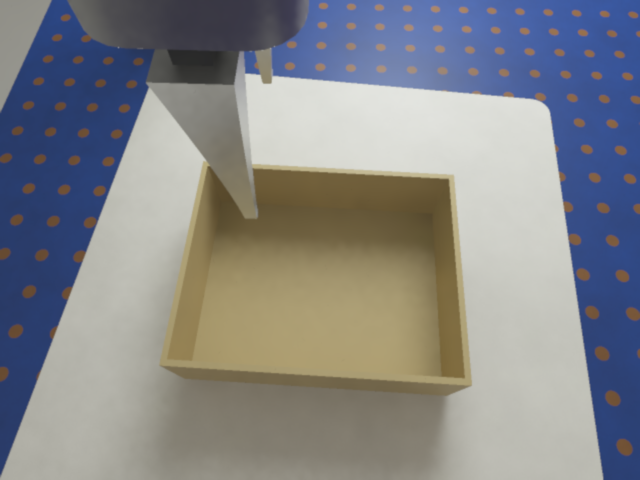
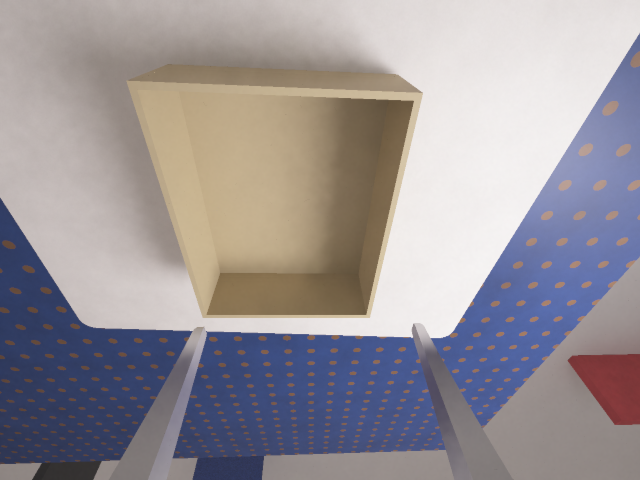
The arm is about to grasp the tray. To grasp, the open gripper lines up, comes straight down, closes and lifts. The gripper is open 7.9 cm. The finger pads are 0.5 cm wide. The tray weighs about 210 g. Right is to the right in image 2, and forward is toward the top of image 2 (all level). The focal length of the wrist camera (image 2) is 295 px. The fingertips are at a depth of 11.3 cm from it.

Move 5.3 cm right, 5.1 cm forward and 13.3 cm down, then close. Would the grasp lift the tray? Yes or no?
Yes

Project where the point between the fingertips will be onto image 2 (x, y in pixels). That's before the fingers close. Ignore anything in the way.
[390, 98]
